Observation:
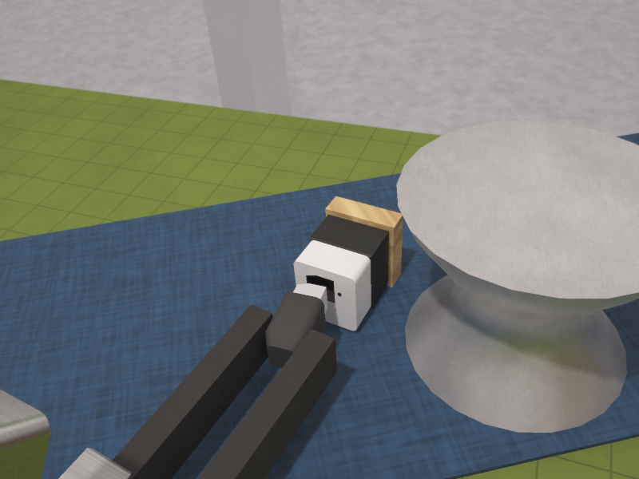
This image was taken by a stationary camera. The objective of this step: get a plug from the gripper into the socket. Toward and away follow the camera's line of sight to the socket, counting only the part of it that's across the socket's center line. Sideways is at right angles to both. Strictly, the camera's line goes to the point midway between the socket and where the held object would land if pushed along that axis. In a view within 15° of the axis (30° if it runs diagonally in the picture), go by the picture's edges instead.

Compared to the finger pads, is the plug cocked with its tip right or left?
Left
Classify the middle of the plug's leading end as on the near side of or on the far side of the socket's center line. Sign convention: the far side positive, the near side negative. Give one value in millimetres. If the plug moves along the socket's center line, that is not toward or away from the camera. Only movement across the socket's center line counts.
-2
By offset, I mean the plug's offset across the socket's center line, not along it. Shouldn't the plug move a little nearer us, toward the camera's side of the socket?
No
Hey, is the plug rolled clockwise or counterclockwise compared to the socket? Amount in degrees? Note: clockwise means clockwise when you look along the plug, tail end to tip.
0 degrees
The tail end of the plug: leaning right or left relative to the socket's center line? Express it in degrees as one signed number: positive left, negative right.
-8
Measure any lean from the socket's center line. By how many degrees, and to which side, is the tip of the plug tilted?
8° to the left
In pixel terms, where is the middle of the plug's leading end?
[312, 294]
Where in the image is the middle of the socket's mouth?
[320, 287]
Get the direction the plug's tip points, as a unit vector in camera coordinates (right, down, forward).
[0.33, -0.64, 0.70]
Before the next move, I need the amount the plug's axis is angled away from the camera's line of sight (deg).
51 degrees
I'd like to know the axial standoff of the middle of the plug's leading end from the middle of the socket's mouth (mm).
8 mm
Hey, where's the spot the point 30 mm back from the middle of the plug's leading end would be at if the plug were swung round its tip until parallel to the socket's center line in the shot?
[280, 338]
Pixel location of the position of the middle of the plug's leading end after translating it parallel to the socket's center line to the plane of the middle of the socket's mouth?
[320, 284]
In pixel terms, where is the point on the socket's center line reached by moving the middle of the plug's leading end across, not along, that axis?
[313, 297]
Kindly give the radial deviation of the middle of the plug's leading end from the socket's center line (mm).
2 mm
